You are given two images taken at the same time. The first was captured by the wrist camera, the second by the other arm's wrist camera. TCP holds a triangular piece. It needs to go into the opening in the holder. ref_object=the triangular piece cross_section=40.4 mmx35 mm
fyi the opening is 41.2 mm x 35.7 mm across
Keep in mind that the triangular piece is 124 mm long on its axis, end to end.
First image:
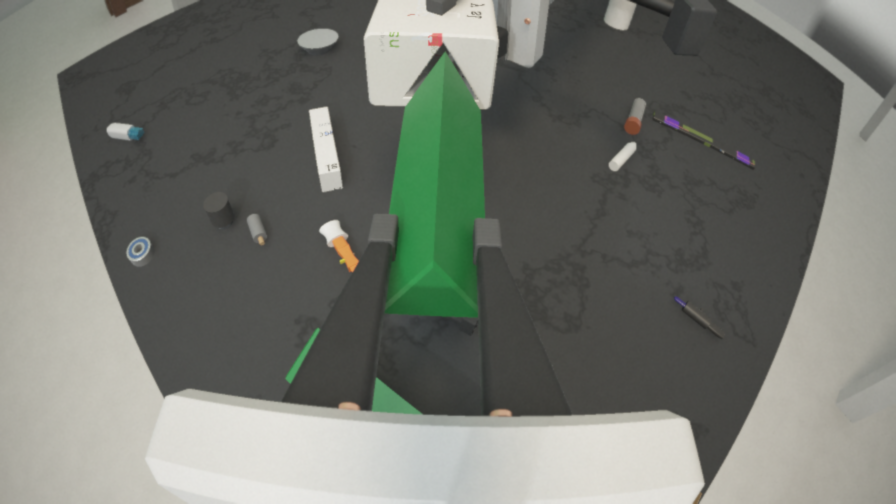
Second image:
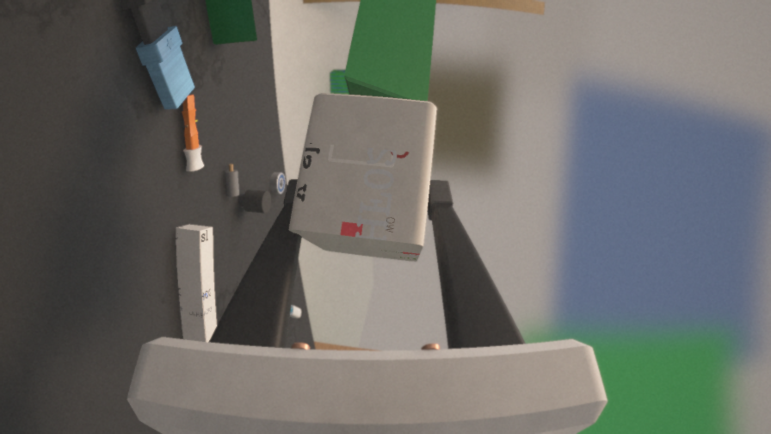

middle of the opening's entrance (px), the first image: [441, 81]
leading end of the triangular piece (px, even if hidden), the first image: [443, 88]
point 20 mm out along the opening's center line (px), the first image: [440, 102]
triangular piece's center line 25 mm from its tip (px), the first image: [442, 117]
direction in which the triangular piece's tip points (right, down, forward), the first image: [0.02, -0.82, 0.58]
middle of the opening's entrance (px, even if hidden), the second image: [367, 124]
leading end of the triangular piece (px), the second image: [375, 102]
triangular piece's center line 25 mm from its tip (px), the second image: [382, 58]
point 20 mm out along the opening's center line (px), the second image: [373, 86]
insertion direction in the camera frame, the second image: [-0.12, 0.97, -0.19]
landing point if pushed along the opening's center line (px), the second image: [372, 124]
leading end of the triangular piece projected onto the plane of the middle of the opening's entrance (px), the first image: [444, 77]
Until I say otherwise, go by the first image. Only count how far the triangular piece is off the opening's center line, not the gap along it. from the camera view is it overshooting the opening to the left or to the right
to the right
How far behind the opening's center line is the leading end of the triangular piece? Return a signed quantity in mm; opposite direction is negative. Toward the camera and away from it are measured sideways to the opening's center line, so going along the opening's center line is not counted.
-2.1
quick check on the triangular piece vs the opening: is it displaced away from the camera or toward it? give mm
toward the camera, 2.1 mm
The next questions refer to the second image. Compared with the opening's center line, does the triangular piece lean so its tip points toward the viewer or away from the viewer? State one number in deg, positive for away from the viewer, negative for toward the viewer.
0
